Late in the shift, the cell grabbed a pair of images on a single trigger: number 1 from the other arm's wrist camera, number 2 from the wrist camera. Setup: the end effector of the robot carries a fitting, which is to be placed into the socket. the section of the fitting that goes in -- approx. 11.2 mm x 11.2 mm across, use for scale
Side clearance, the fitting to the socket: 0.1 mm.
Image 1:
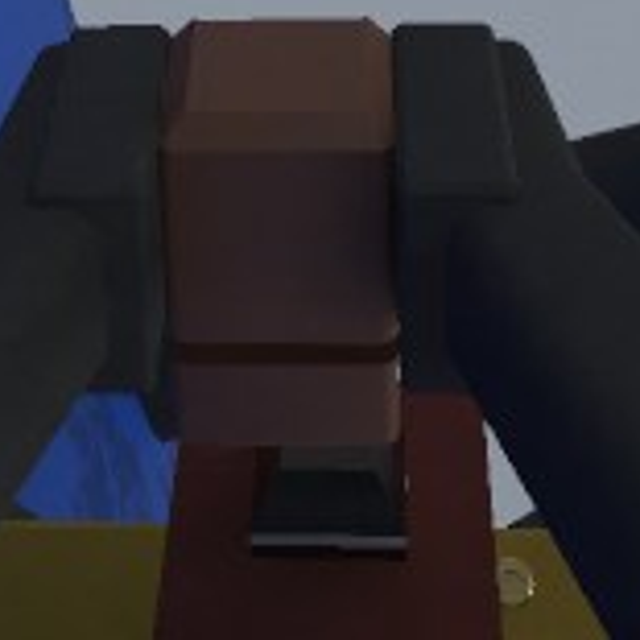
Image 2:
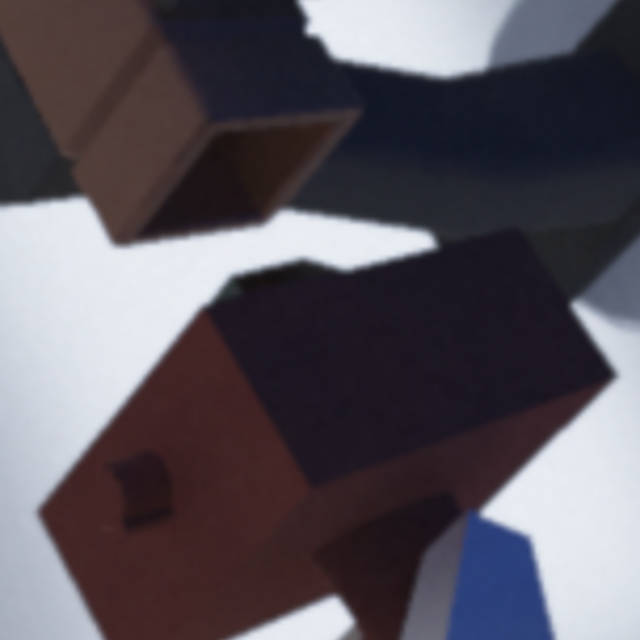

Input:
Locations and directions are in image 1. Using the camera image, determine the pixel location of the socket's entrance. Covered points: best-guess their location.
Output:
(288, 373)
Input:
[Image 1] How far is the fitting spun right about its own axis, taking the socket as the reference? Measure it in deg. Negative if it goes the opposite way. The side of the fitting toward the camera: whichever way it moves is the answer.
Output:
-0.8
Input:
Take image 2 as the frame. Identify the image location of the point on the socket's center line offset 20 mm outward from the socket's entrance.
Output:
(371, 408)
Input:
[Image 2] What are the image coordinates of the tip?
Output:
(244, 293)
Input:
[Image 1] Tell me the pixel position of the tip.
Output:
(328, 437)
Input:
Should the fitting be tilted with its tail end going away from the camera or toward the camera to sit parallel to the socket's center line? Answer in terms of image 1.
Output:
away
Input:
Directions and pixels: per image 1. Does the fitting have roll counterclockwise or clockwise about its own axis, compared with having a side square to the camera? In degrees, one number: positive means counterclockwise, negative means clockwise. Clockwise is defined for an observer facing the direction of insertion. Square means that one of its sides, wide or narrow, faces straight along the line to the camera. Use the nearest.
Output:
2.1
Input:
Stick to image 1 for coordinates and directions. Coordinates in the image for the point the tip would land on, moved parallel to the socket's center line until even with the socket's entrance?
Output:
(325, 348)
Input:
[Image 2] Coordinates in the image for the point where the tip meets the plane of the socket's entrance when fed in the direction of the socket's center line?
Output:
(195, 204)
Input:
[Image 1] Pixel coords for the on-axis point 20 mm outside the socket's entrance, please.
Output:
(296, 593)
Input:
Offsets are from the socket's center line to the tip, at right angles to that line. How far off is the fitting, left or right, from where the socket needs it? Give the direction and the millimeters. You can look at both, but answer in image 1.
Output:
2.8 mm right
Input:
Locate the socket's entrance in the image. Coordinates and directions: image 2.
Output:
(241, 178)
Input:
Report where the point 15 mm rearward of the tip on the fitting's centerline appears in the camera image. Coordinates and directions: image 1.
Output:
(333, 604)
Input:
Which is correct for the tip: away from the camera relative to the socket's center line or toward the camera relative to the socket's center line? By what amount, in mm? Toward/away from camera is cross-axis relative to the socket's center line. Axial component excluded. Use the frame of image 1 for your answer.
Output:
away, 2.6 mm
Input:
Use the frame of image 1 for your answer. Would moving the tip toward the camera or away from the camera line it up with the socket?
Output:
toward
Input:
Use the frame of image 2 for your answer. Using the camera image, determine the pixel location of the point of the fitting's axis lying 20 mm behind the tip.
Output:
(389, 534)
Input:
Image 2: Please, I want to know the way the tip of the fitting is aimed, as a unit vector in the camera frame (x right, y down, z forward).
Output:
[-0.54, -0.75, 0.37]
